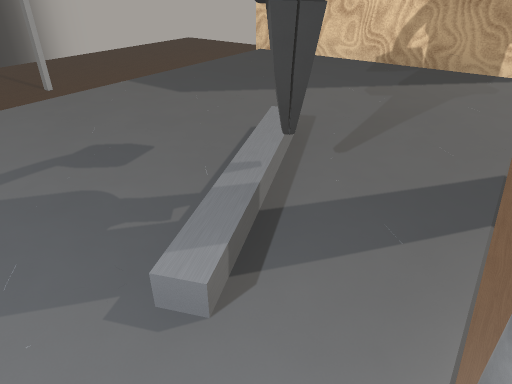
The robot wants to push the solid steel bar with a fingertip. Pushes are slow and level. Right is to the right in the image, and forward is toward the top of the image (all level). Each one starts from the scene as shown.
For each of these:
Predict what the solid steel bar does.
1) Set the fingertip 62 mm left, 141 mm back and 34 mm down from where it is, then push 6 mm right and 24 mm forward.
It slides along with almost no turn.
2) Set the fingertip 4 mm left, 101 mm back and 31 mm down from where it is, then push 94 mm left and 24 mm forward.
It slides, and turns clockwise by about 25° (seen from above).
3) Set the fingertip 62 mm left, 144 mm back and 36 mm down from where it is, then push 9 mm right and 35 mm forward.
It slides along with almost no turn.
